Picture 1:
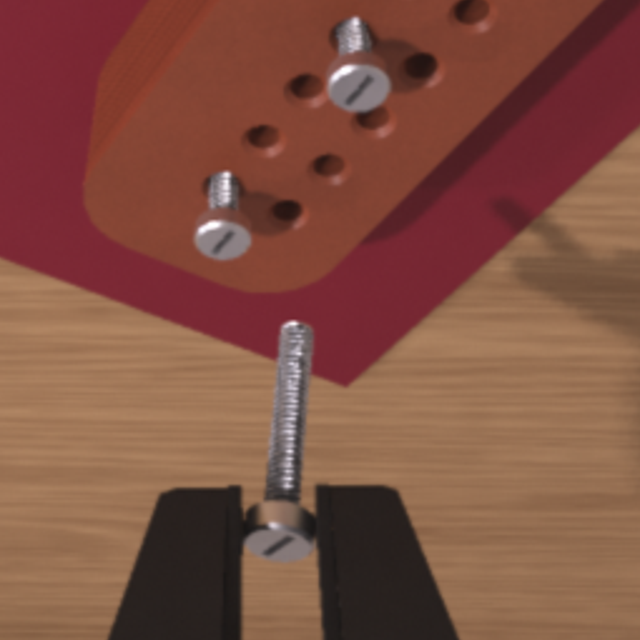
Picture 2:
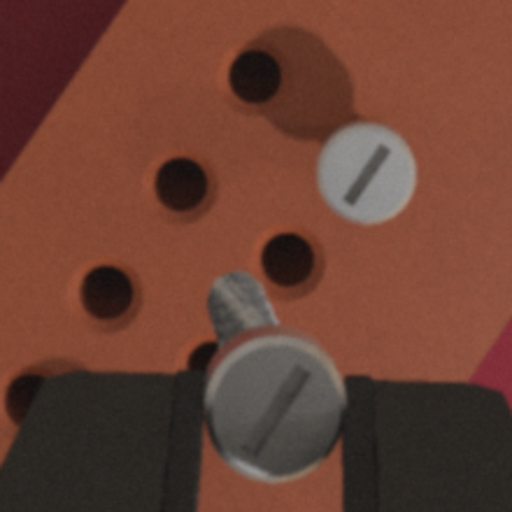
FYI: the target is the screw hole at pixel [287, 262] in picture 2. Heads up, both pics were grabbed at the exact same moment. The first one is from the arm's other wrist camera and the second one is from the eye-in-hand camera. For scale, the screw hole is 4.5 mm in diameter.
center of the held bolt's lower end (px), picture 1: (297, 330)
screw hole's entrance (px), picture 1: (263, 141)
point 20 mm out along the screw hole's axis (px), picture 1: (266, 253)
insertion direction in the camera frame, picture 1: [0.00, -0.64, 0.77]
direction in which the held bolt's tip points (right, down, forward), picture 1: [0.11, -0.66, 0.75]
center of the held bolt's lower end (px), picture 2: (235, 300)
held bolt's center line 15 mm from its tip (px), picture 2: (255, 354)
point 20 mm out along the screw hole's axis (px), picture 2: (287, 323)
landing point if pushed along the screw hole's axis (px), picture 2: (245, 215)
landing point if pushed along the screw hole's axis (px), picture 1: (290, 159)
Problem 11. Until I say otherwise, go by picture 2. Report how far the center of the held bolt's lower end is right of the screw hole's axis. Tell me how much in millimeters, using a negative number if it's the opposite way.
-3
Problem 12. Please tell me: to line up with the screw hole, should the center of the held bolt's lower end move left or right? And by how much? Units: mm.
3 mm right
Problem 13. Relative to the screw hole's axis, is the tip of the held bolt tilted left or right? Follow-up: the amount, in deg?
6° left
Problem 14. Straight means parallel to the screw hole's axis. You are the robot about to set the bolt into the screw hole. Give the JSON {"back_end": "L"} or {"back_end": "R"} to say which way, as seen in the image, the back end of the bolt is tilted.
{"back_end": "R"}
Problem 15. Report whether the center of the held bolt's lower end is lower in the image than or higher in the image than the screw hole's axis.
higher
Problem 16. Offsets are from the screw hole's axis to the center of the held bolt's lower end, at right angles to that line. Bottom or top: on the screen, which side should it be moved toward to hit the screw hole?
bottom
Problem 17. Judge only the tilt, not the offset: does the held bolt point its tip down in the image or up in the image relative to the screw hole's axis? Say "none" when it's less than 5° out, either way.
none
